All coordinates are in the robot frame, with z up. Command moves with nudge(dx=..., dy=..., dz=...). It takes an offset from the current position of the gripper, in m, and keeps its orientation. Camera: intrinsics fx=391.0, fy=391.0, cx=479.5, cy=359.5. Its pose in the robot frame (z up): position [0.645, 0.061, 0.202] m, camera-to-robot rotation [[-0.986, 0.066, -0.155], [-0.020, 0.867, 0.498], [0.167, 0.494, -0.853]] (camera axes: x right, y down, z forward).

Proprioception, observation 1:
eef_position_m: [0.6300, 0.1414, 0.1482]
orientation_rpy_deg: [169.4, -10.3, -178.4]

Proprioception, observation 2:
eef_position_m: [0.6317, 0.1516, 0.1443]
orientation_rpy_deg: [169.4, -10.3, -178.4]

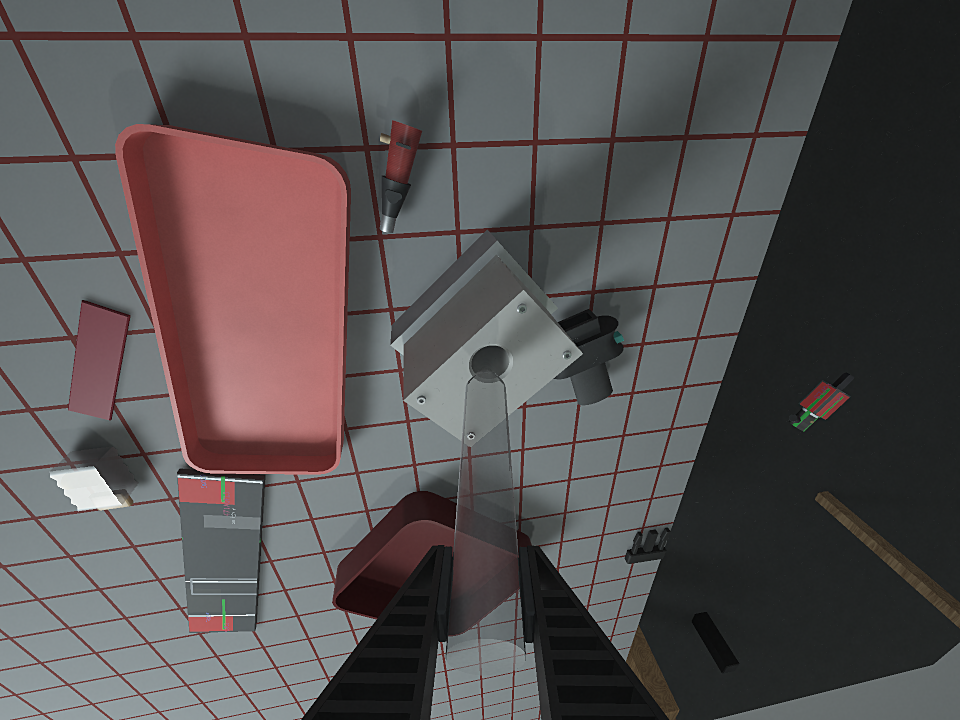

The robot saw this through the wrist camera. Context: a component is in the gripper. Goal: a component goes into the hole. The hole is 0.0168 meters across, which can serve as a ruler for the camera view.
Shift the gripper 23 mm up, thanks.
nudge(dx=0.0000, dy=0.0000, dz=0.0230)

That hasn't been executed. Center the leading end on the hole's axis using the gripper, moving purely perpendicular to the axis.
nudge(dx=-0.0025, dy=-0.0023, dz=0.0000)
